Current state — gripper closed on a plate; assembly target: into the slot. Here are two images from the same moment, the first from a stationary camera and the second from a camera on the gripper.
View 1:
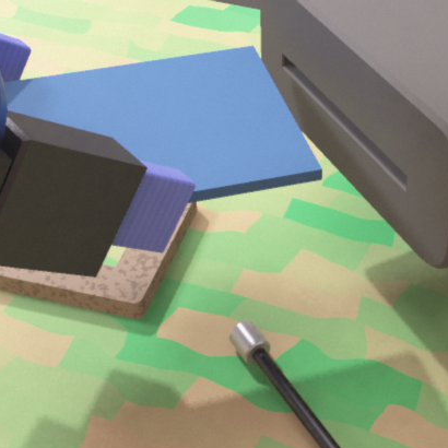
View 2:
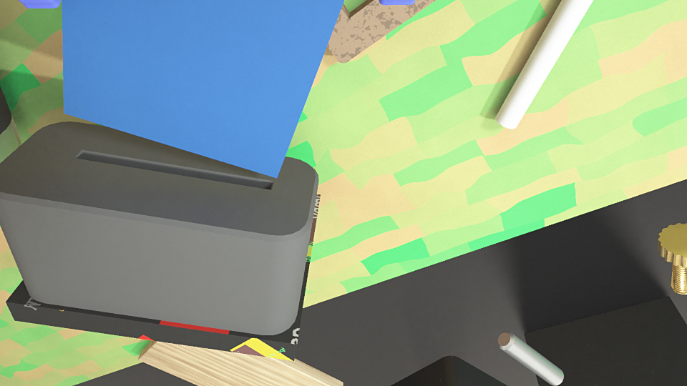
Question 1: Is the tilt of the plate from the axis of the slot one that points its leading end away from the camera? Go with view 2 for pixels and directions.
Yes

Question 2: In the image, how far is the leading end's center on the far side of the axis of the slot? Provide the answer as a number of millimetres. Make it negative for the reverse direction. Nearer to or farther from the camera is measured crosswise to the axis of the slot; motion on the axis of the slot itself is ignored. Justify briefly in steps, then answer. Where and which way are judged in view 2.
View 2: leading end at x=177, y=144, slot at x=176, y=169
View 1: leading end at x=285, y=106, slot at x=339, y=116
Let g be the gap along the axis, d the offset away from view 2's camera, and s the offset to the right in view 2
s ≈ 0.9 mm
In view 2 it looks 7.9 mm out along the axis: 0.8 g + 0.6 d = 7.9
In view 1 it looks -7.5 mm across the axis (down is positive): 0.94 d - 0.33 s = -7.5
Solving: g = 15.6 mm, d = -7.7 mm
Answer: -7.7

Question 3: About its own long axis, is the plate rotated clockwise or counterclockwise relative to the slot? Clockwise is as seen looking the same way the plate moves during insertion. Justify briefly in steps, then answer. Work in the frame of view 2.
Across its leading end, its midline runs from x=66, y=110 to x=277, y=175
Matched to the slot, that would run from x=69, y=108 to x=276, y=178
So it's rolled about 3° counterclockwise
Answer: Counterclockwise

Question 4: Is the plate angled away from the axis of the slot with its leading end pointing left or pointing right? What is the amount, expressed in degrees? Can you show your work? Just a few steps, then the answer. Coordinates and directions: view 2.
Leading end at x=177, y=144
30 mm back along its center line: x=192, y=62
If it were straight, that would be at x=170, y=54
The difference has a component of 21.4 px right
At about 3.81 px/mm, that's 21.4 / 3.81 = 5.6 mm
Its back end leans asin(5.6 / 30) = 11° that way, so its leading end points left
Answer: 11° left
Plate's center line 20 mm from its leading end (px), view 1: x=215, y=117
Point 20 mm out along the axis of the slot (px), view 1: x=277, y=138
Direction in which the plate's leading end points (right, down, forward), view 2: [-0.36, 0.70, 0.62]
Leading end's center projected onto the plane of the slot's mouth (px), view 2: x=180, y=183
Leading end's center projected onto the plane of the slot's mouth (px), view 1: x=333, y=90

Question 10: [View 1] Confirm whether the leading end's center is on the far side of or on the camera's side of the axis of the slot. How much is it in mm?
1.6 mm to the camera's side

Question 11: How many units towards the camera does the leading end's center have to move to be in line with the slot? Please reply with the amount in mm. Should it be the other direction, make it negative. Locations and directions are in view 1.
-1.6
